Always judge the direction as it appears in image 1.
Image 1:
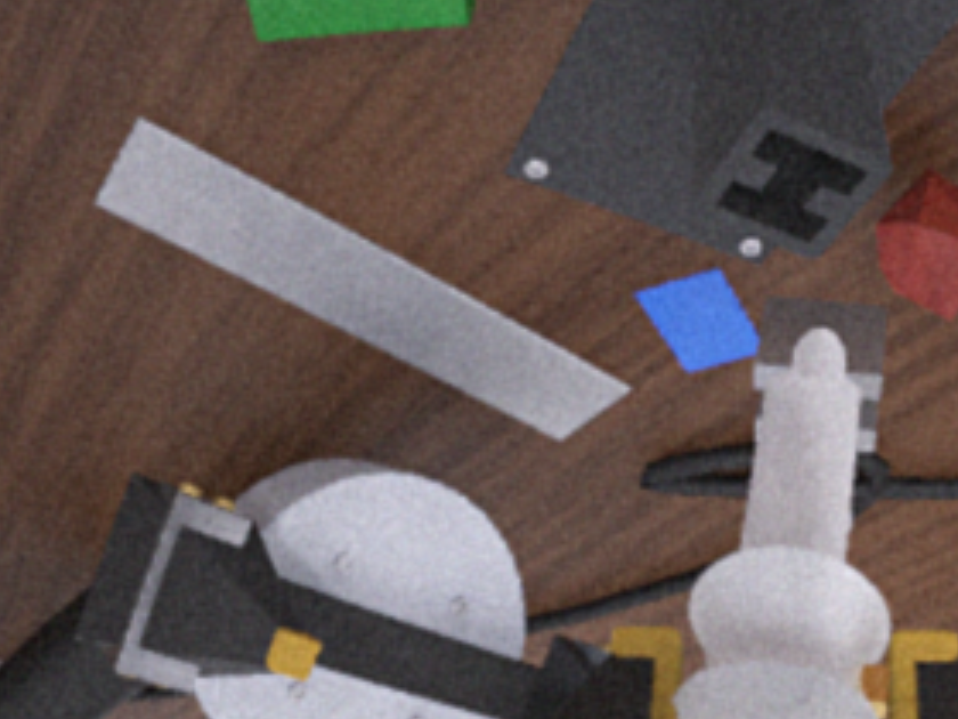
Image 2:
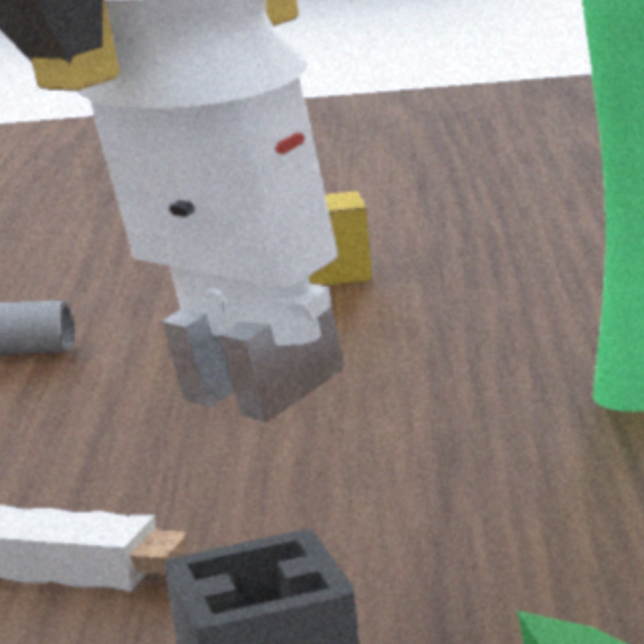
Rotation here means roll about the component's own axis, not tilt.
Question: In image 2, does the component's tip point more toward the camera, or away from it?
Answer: Away

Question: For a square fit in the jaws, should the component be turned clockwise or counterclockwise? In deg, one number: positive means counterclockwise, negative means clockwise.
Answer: 0
